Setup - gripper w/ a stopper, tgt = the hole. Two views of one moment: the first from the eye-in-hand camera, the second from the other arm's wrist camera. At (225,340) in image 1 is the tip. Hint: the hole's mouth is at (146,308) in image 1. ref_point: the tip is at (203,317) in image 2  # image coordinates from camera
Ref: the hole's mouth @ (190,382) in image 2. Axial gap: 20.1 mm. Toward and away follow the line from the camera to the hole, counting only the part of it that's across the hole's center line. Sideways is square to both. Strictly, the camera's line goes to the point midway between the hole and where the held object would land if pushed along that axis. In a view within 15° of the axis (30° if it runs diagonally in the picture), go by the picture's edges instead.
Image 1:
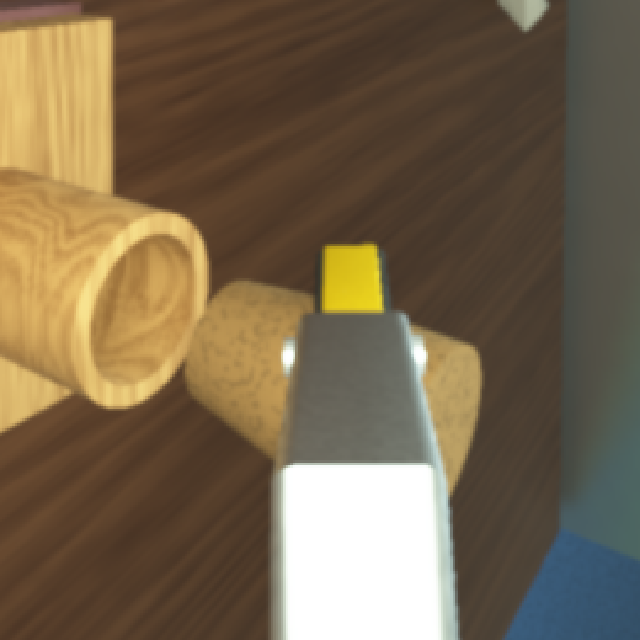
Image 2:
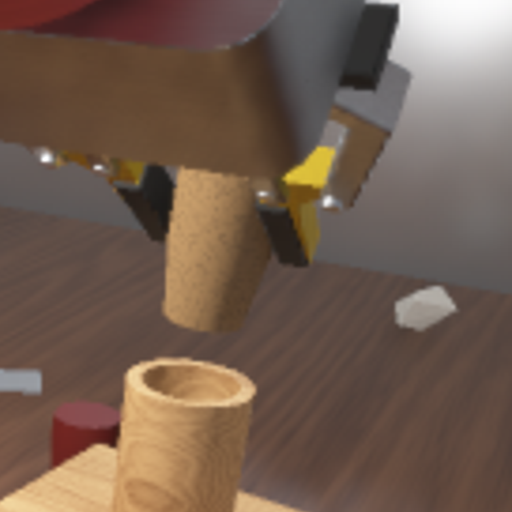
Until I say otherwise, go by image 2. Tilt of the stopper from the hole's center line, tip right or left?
left

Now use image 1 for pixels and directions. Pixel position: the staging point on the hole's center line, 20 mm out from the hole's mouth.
(223,337)

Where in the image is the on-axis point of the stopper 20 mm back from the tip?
(314,382)

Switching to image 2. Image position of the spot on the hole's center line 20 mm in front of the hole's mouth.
(199,318)

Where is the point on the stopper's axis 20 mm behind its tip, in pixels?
(218,250)

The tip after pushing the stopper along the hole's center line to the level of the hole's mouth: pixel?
(193,382)

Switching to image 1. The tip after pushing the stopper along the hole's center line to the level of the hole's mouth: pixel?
(148,311)
